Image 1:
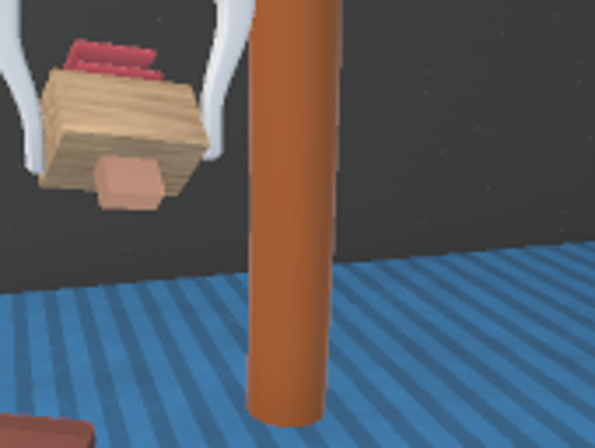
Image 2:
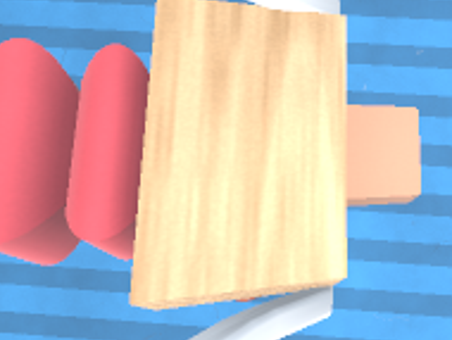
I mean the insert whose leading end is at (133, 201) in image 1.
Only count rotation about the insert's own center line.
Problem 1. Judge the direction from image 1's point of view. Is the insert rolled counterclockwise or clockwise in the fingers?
Clockwise
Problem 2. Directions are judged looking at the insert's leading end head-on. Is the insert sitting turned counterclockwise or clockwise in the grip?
Clockwise
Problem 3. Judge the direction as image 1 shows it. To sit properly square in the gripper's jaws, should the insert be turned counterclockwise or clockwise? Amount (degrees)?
14° counterclockwise
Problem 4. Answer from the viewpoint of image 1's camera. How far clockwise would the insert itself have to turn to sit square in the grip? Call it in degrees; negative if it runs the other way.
-14
